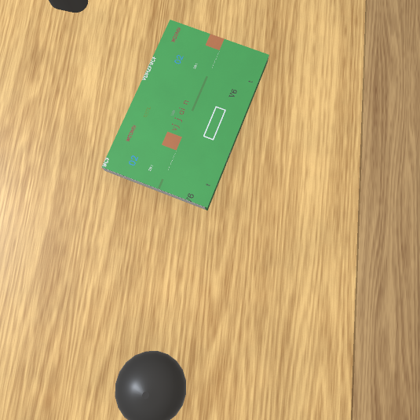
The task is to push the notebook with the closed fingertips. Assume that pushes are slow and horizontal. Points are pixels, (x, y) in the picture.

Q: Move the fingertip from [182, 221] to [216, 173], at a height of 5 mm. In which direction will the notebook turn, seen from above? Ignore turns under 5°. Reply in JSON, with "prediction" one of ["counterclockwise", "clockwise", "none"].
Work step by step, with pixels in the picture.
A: In the picture, it goes mostly up.
The center of mass is at [188, 112].
The push's line passes right of the center of mass.
Pushing up, right of the center of mass, turns it counterclockwise.
Answer: {"prediction": "counterclockwise"}
